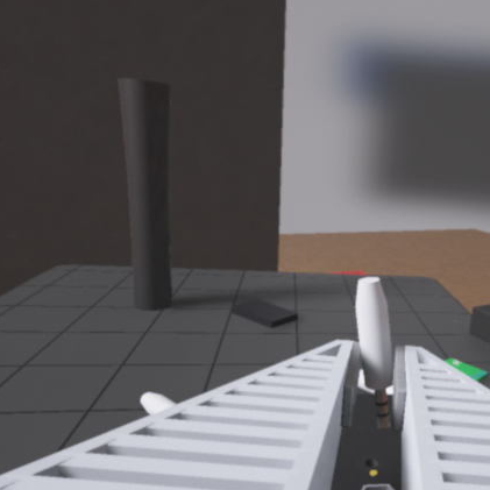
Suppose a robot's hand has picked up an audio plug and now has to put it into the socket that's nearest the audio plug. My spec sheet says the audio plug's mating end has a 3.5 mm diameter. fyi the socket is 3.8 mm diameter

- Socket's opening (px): [371, 463]
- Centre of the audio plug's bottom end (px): [384, 427]
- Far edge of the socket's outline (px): [371, 459]
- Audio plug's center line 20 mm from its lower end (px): [377, 363]
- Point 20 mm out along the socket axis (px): [376, 401]
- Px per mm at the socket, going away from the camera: 2.1
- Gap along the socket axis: 12.0 mm
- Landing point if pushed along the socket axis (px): [380, 463]

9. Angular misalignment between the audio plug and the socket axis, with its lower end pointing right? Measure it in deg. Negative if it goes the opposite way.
10

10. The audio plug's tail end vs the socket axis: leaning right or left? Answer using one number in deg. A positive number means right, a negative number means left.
-10

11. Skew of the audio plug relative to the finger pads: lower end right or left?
Right
